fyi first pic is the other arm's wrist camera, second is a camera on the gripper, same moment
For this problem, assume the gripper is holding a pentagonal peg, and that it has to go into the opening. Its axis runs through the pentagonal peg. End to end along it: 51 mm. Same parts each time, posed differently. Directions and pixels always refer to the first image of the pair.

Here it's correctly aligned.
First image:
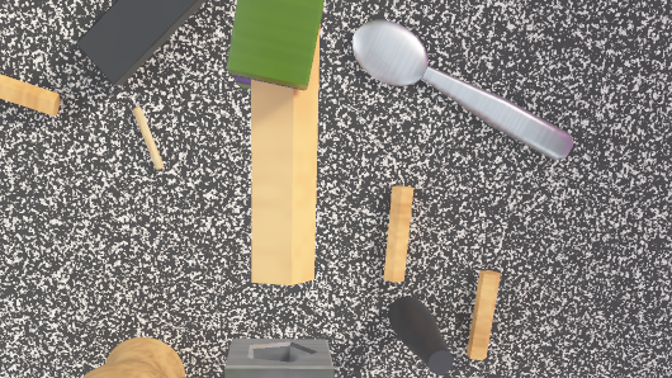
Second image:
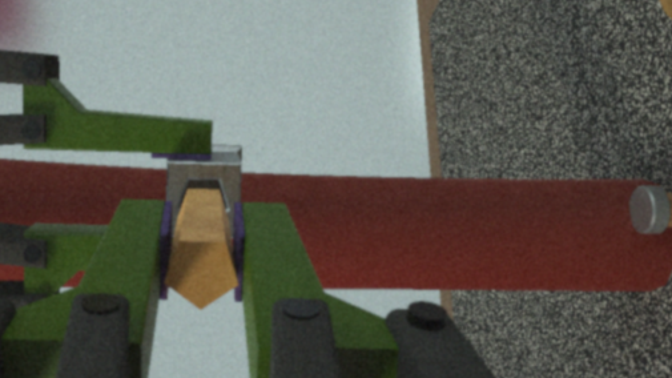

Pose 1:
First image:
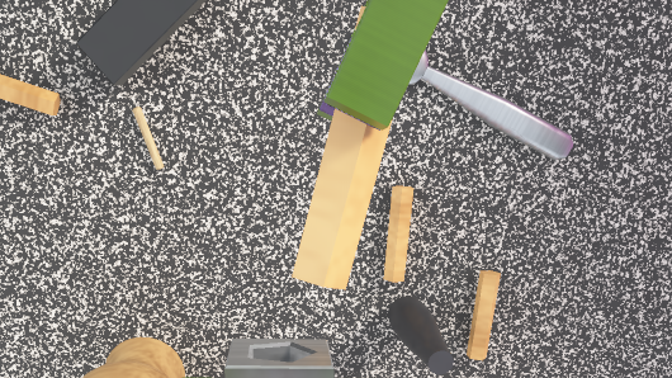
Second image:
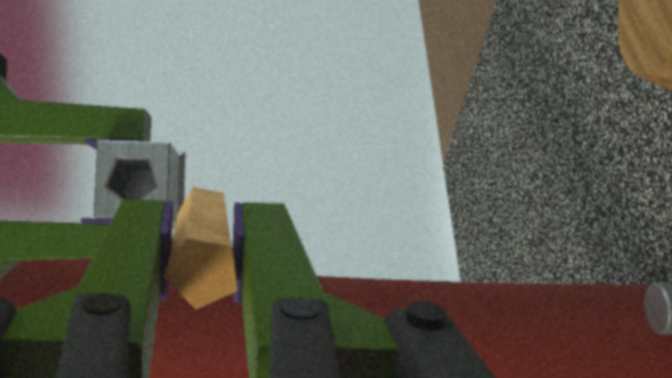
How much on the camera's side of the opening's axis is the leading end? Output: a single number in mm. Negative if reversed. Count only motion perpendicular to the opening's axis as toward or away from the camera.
-18.4

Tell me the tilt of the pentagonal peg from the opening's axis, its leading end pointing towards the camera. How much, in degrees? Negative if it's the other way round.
3
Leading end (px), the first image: (317, 281)

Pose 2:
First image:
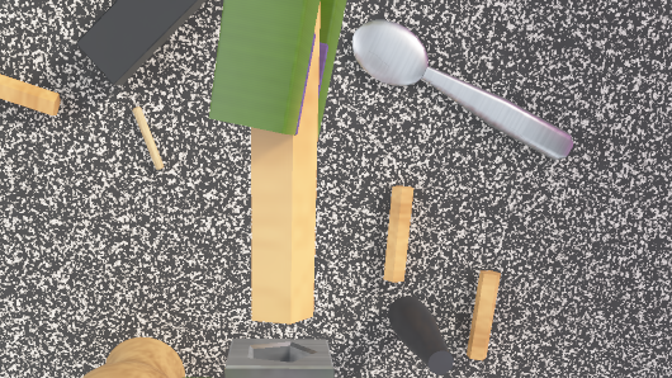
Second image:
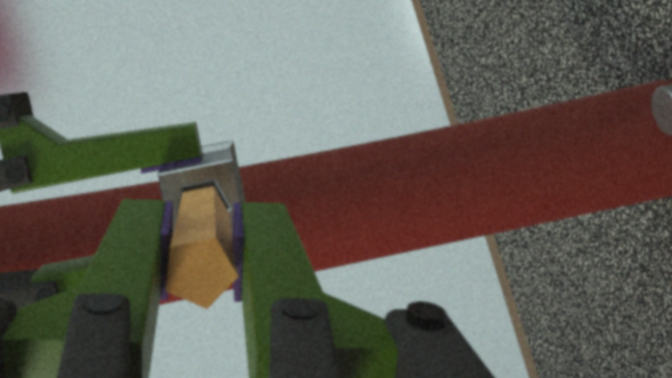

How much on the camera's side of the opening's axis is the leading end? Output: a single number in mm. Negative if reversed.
0.0

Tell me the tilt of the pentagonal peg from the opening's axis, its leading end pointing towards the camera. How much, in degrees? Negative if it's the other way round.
0
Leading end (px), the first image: (279, 316)
